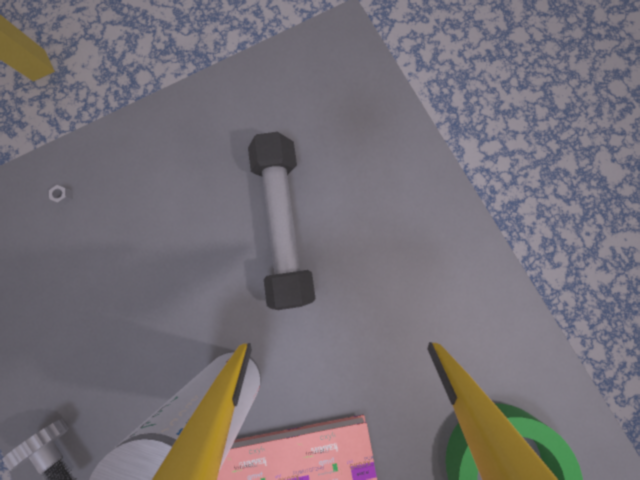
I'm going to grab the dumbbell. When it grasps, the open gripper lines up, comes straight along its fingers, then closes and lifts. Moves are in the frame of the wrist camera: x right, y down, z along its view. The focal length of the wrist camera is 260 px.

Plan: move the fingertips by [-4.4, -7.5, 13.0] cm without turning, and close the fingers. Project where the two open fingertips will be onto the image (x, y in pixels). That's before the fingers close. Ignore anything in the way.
[241, 214] and [326, 213]

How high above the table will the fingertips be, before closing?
1.9 cm

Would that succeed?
Yes.

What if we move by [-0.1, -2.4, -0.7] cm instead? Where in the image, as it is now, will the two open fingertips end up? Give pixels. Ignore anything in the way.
[246, 298] and [432, 297]

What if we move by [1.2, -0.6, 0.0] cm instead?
[277, 333] and [453, 332]

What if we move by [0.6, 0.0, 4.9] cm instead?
[280, 315] and [406, 315]
